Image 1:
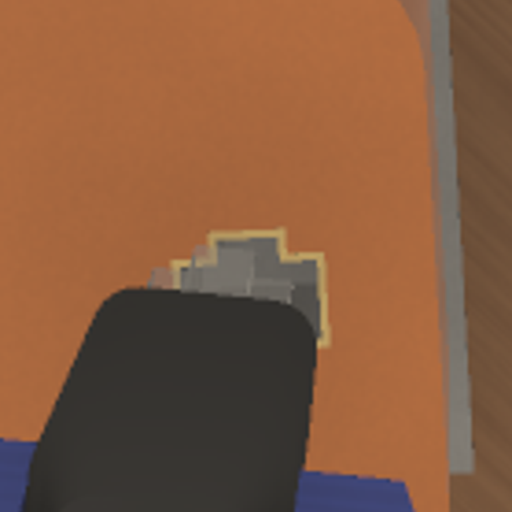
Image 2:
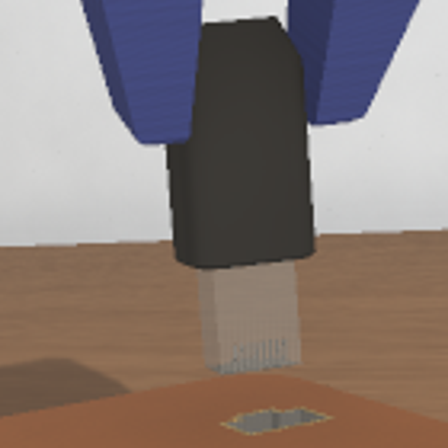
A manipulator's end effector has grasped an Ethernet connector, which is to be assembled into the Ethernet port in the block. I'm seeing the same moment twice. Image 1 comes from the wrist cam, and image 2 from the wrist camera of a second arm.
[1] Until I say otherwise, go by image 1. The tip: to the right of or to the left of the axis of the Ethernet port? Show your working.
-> Tip at (219, 312), Ethernet port at (250, 303)
Gap along the axis ≈ 7.8 mm
Pushed straight in, it lands at (228, 281)
Its miss has a component of 26.9 px to the left
Scale that way ≈ 11.48 px/mm
Offset = 26.9 / 11.48 = 2.3 mm
Answer: left
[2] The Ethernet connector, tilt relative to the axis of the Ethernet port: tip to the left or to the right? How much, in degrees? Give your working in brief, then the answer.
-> Tip at (219, 312)
30 mm back along its center line: (177, 461)
If it were straight, that would be at (175, 461)
The difference has a component of 1.9 px to the right
At about 14.31 px/mm, that's 1.9 / 14.31 = 0.1 mm
Its rear end leans asin(0.1 / 30) = 0° that way
Answer: 0°
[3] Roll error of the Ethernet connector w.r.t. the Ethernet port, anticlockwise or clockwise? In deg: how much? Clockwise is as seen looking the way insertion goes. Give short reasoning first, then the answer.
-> Across its tip, its midline runs from (150, 305) to (288, 319)
Matched to the Ethernet port, that would run from (150, 316) to (289, 308)
So it's rolled about 9° clockwise
Answer: clockwise, 9°
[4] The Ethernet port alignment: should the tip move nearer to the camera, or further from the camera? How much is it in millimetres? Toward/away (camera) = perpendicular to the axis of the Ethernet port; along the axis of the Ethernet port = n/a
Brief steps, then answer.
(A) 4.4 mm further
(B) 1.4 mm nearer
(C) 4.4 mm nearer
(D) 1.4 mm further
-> Image 1: tip at (219, 312), Ethernet port at (250, 303)
Image 2: tip at (252, 366), Ethernet port at (276, 421)
Let g be the gap along the axis, d the offset away from image 1's camera, and s the offset to the right in image 1
s ≈ -2.3 mm
In image 1 it looks 1.3 mm out along the axis: 0.34 g + 0.94 d + 0.02 s = 1.3
In image 2 it looks 7.7 mm out along the axis: 0.97 g - 0.25 d + 0.05 s = 7.7
Solving: g = 7.7 mm, d = -1.4 mm
Answer: D
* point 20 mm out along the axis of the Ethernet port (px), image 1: (228, 391)
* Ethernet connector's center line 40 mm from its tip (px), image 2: (230, 76)
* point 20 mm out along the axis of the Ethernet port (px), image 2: (264, 278)
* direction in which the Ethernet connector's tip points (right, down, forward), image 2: [0.10, 0.99, 0.12]
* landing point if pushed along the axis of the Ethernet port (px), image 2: (257, 420)
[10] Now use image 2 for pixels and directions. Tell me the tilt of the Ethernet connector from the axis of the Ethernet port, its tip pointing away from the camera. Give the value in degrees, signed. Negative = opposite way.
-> 0
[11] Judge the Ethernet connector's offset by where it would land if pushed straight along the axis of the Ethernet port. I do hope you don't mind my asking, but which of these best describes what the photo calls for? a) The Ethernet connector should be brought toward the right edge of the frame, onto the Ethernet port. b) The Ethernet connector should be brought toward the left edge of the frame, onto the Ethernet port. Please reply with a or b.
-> a
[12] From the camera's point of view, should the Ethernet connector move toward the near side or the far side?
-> Toward the near side.
